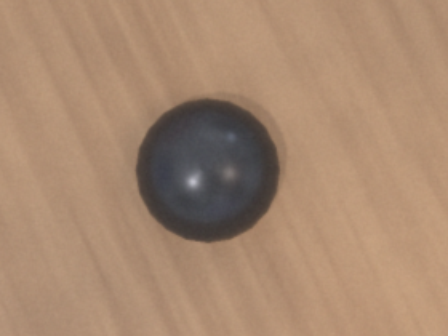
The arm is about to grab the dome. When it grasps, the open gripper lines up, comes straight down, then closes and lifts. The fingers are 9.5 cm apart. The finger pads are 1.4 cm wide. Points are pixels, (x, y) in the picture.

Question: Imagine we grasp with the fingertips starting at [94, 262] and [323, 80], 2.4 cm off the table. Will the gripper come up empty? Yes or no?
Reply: Yes
